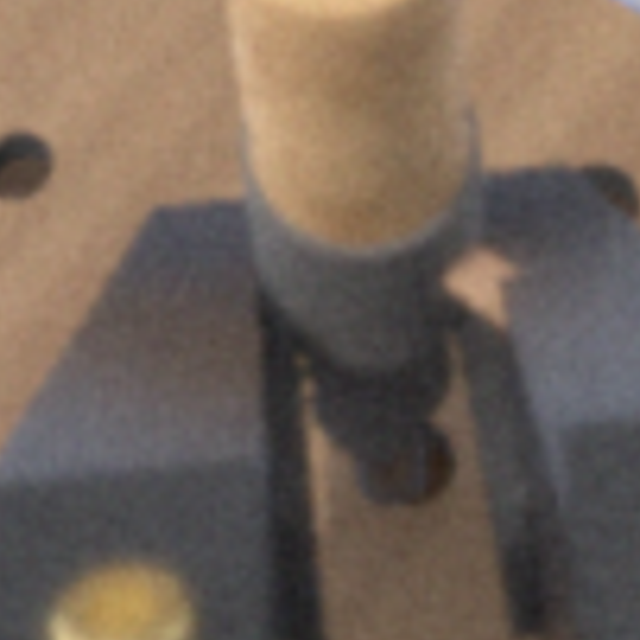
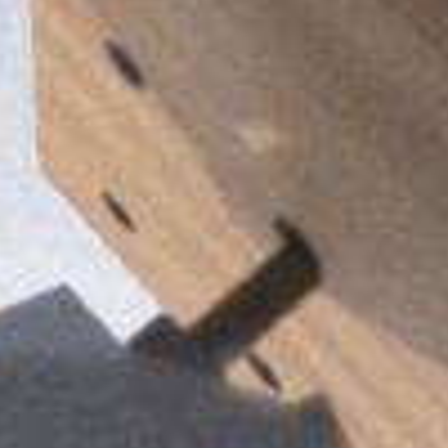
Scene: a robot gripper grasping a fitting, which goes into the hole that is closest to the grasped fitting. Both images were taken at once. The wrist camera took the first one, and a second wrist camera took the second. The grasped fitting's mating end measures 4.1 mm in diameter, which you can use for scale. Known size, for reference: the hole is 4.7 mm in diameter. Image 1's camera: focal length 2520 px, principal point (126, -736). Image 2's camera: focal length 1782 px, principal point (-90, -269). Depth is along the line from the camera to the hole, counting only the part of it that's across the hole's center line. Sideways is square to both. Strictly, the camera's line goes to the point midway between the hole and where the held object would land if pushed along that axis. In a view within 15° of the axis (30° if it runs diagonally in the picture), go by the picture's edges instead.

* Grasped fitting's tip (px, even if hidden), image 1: (390, 473)
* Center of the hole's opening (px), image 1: (412, 460)
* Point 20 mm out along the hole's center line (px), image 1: (376, 280)
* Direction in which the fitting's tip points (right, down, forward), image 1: [0.11, 0.71, 0.69]
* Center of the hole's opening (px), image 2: (295, 242)
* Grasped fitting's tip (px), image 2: (306, 261)
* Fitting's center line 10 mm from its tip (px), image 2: (212, 342)
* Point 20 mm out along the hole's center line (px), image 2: (98, 413)
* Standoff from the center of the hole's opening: 0.3 mm
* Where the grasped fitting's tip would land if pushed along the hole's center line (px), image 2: (308, 259)
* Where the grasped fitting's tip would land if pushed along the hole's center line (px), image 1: (390, 475)
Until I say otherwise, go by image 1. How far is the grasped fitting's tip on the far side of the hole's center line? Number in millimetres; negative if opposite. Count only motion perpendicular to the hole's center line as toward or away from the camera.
-0.6
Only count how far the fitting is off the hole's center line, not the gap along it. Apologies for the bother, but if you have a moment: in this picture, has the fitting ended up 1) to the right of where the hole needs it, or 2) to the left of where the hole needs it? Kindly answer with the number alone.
2
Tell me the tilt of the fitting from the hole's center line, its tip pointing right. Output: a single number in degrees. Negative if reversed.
-3
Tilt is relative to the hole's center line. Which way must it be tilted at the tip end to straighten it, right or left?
right
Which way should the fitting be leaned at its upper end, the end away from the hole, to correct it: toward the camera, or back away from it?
Back away from it
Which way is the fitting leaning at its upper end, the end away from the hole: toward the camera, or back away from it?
Toward the camera
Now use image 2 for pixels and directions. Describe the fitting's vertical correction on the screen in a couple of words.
Move it up
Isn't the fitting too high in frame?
No
